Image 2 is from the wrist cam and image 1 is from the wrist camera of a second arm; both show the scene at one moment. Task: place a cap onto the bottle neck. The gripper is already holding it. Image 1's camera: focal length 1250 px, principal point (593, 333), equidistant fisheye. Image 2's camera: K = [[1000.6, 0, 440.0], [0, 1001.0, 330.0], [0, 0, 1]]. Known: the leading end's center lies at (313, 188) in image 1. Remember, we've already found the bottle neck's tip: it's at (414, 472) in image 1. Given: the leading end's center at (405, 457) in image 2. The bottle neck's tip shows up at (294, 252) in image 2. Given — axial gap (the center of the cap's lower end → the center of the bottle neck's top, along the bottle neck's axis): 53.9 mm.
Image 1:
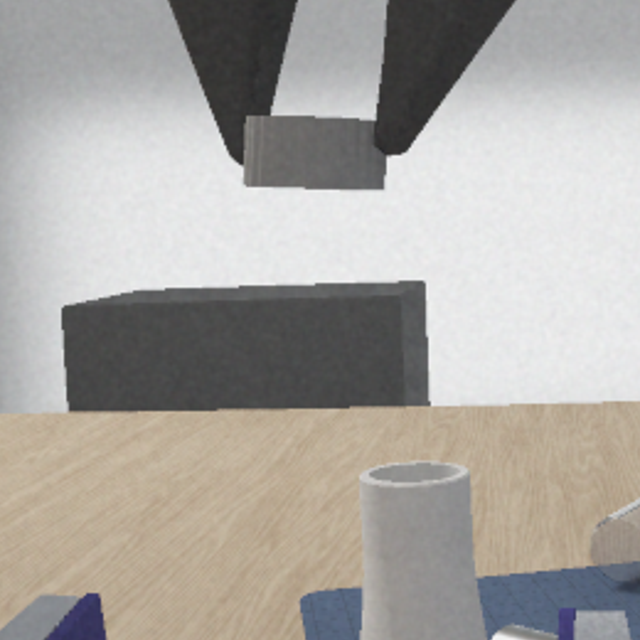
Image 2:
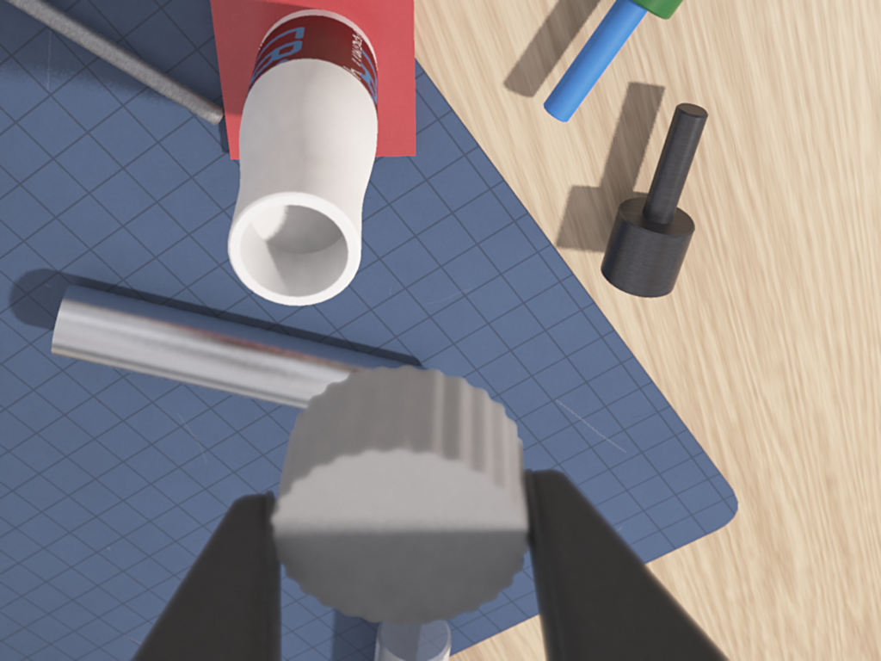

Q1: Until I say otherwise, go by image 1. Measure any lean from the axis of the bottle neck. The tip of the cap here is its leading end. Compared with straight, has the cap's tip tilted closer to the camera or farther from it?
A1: Farther from the camera.

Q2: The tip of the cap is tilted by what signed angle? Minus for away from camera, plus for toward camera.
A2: -2°

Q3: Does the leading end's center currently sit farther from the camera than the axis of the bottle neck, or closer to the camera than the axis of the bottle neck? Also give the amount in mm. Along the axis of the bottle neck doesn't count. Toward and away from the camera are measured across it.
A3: 3.9 mm farther

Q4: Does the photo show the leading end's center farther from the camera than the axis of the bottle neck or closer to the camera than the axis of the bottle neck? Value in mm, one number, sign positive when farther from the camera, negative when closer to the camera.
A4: 3.9

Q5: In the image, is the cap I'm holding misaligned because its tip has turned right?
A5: No
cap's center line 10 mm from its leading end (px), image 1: (316, 135)
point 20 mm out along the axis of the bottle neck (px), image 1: (409, 367)
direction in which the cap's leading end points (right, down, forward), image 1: [-0.05, 0.99, 0.12]
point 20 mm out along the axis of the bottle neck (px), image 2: (285, 324)
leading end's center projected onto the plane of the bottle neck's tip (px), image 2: (397, 223)
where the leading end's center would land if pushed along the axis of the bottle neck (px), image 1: (326, 472)

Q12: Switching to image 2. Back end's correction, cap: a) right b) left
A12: a

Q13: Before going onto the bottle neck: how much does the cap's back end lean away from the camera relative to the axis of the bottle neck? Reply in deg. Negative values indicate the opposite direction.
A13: 1
